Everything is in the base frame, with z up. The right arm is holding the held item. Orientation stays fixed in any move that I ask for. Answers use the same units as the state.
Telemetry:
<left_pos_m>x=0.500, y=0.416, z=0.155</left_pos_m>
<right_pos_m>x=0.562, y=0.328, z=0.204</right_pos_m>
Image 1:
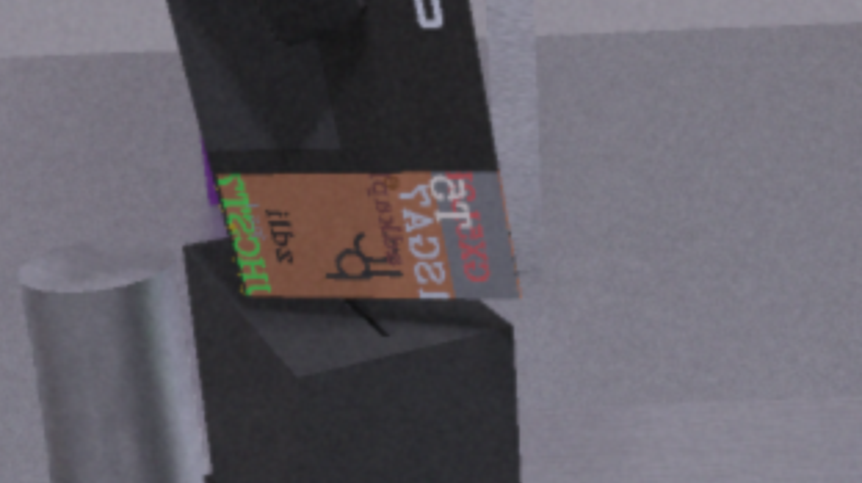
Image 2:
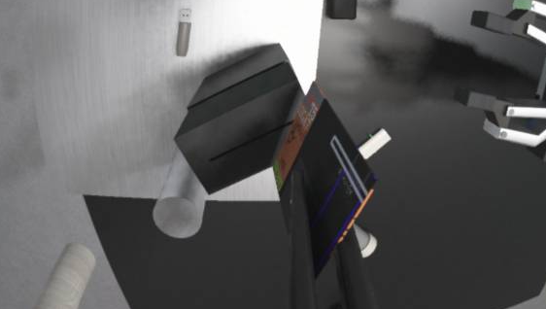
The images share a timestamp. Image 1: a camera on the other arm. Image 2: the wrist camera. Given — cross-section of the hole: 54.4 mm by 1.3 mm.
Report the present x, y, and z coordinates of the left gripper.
x=0.500, y=0.416, z=0.155
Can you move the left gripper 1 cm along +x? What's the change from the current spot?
x=0.010, y=0.000, z=0.000
